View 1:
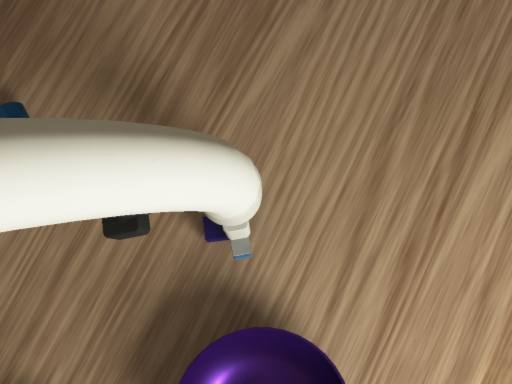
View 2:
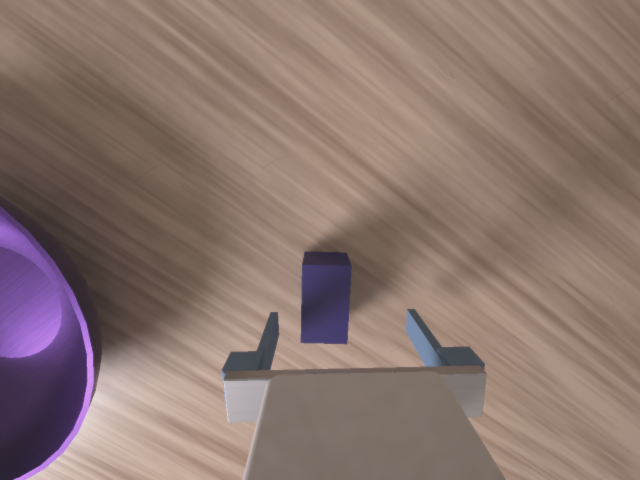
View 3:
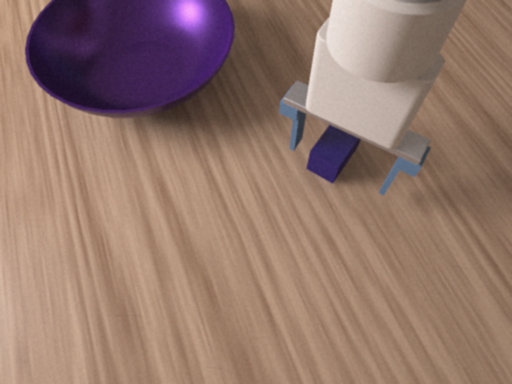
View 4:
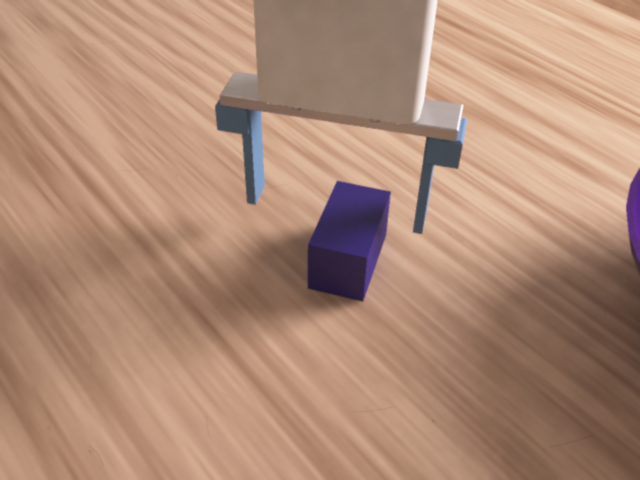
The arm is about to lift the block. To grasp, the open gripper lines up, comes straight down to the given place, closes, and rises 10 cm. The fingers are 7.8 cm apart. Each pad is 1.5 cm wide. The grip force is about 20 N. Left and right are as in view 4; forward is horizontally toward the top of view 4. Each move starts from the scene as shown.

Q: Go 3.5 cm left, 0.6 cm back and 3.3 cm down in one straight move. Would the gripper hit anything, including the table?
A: Yes.

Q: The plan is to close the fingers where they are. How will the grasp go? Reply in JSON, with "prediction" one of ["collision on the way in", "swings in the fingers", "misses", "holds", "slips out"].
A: {"prediction": "holds"}

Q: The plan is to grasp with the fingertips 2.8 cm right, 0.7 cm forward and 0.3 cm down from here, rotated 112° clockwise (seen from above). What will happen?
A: A finger hits the block on the way in.

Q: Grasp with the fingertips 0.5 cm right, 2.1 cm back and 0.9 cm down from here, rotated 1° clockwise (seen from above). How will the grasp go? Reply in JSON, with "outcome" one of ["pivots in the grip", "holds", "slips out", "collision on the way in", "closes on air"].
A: {"outcome": "holds"}

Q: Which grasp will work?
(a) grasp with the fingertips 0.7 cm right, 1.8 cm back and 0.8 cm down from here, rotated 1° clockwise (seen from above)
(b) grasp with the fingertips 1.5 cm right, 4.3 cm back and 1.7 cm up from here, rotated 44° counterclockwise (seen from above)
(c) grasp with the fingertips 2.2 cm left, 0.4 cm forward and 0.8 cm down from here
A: (a)

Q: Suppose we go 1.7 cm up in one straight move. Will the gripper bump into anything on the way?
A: No.
